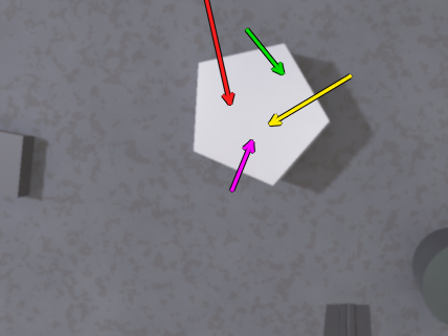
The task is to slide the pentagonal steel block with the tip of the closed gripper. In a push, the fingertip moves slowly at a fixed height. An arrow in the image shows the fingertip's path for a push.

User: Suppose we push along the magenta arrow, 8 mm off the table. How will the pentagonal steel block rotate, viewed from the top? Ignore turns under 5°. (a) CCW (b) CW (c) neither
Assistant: c
